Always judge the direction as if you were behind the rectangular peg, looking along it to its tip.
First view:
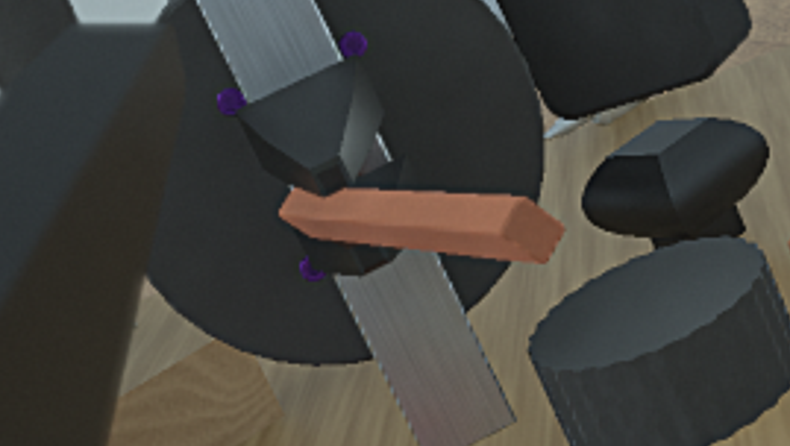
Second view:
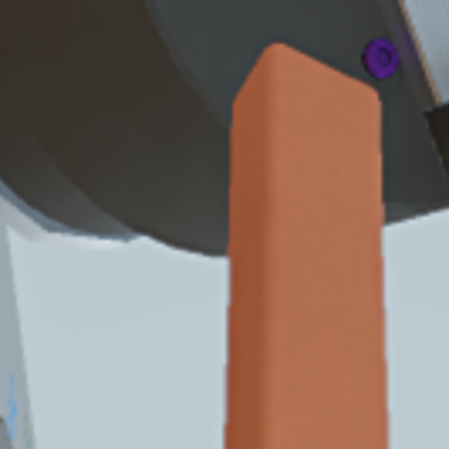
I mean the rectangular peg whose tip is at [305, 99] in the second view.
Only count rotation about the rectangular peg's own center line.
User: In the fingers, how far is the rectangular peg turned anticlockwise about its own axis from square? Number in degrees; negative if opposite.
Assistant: -29
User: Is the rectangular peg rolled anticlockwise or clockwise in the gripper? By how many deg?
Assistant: Clockwise, 29 deg
